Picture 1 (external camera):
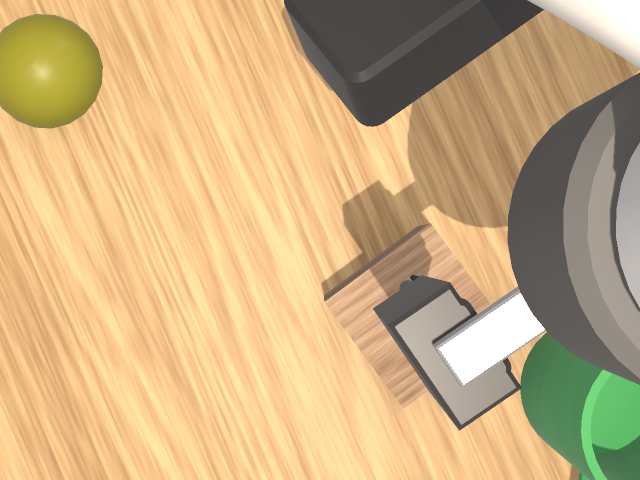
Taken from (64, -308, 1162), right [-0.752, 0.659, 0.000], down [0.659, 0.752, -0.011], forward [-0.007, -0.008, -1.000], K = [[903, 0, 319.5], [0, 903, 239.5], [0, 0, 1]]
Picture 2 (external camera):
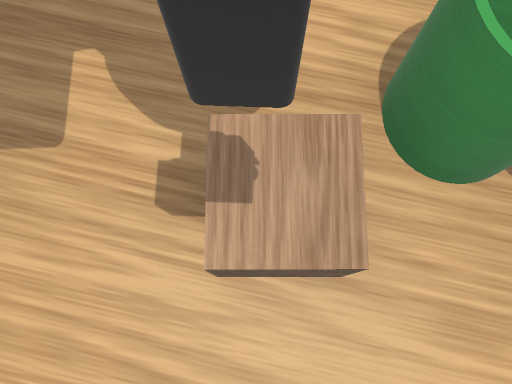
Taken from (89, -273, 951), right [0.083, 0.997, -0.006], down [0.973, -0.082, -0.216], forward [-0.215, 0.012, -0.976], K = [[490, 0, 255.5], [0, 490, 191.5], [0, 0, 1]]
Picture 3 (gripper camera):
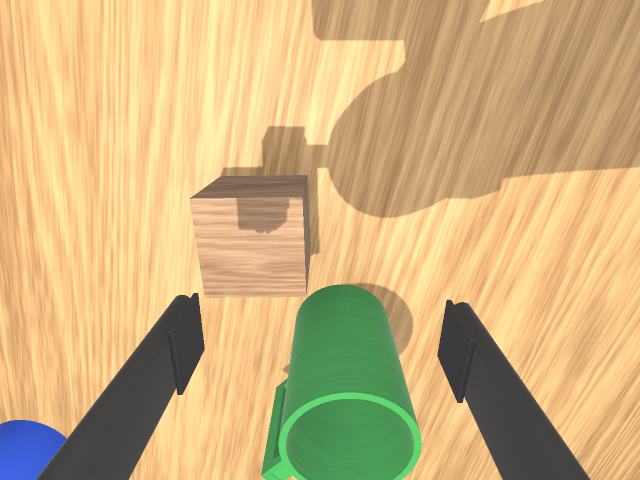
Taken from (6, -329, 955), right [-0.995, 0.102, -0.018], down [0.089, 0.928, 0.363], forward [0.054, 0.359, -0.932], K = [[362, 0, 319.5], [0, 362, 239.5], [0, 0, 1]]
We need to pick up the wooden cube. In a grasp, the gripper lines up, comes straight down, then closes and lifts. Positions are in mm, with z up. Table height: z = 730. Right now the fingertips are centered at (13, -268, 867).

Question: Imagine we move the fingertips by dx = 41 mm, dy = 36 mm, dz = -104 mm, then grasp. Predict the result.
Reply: It's held firmly, and lifts cleanly.

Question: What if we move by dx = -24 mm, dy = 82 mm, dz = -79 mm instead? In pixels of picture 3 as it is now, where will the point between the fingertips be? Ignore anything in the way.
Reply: (380, 362)

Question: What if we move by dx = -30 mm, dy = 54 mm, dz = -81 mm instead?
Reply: (387, 318)
